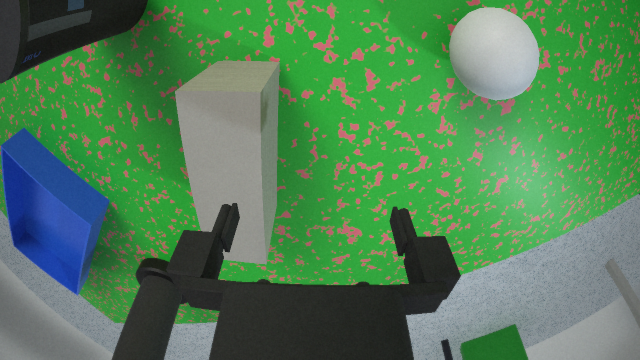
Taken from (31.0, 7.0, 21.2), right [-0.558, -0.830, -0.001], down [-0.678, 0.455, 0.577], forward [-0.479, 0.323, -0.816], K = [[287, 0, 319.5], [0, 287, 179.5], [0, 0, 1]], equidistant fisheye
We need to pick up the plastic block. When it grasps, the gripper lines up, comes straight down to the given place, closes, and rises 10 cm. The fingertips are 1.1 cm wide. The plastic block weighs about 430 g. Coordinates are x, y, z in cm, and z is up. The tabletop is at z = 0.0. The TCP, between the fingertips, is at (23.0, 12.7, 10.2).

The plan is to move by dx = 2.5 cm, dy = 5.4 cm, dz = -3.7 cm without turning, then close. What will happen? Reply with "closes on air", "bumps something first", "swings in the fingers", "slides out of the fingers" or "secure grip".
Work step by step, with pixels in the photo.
Open fingertips: (174, 183) and (286, 187)
Their height above the table: 6.5 cm
Way in: clear.
The fingers overlap it by 1.0 cm from their tips.
Width at the pads: 4.8 cm
Once gripped, the pads press on it head-on.
Weight: about 430 g
Center of mass: (239, 163), 0.3 cm horizontally from the middle of where it's gripped
The pads can hold that.
Answer: secure grip

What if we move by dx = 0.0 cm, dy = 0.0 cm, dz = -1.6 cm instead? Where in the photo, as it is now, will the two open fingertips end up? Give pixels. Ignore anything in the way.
(244, 191) and (385, 194)

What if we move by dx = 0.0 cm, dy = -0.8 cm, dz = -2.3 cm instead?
(257, 178) and (395, 181)

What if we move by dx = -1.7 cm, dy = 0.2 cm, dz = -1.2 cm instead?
(260, 216) and (395, 218)

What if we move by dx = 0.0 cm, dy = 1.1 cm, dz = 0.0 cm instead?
(224, 218) and (372, 222)

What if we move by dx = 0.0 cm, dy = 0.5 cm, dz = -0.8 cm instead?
(235, 204) and (380, 208)

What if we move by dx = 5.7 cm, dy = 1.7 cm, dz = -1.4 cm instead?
(154, 136) and (301, 135)

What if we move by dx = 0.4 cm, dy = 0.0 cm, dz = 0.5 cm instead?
(231, 212) and (389, 216)
